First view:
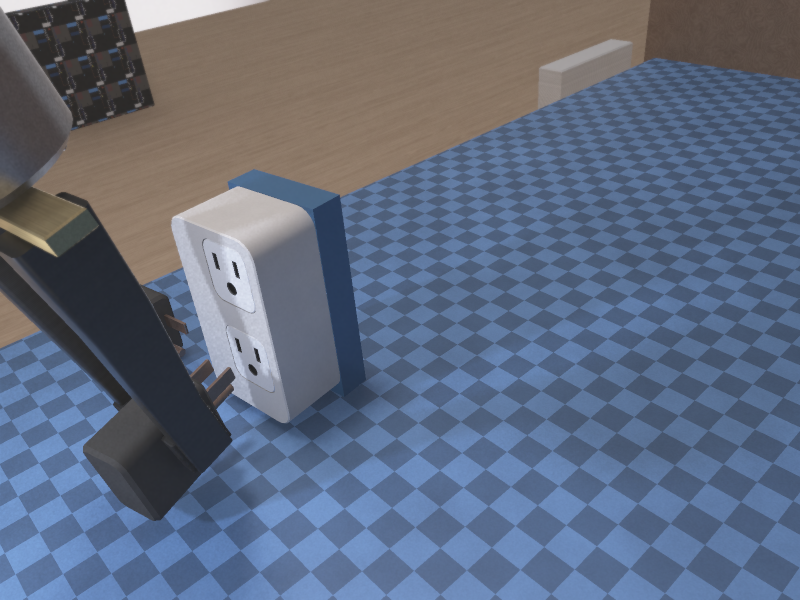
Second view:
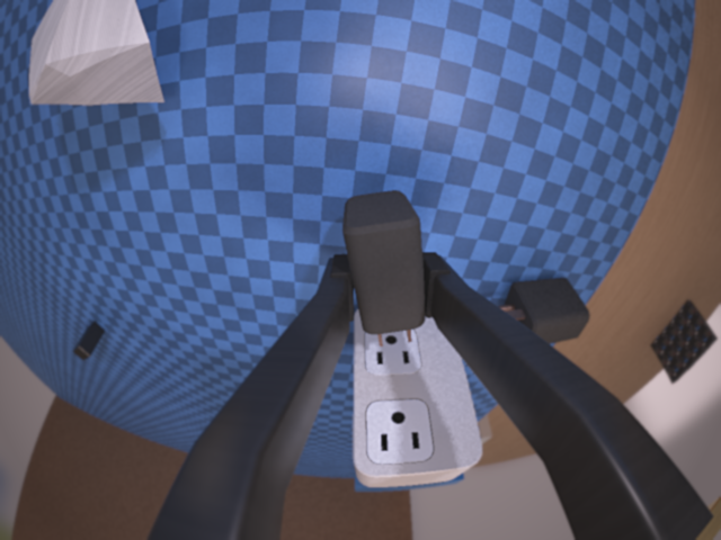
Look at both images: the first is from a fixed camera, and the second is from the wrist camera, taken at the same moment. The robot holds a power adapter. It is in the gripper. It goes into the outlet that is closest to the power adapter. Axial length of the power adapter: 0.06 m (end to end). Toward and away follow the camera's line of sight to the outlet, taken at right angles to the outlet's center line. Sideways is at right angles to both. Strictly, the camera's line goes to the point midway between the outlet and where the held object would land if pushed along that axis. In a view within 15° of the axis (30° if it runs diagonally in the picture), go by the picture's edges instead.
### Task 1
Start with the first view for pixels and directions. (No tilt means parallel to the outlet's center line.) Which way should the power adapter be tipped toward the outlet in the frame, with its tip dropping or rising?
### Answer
dropping
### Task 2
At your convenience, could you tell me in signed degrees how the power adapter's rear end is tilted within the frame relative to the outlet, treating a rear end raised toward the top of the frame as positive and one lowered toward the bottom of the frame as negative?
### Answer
-11°
